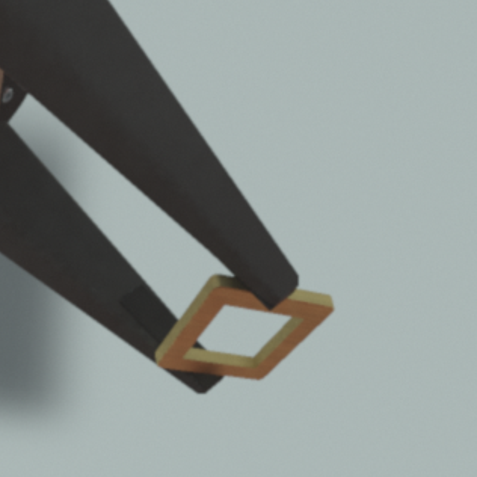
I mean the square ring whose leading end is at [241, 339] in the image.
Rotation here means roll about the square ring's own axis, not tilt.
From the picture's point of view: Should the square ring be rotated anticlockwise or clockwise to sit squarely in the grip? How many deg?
Anticlockwise, 4.0 degrees
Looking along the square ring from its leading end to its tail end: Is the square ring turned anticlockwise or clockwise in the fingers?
Clockwise
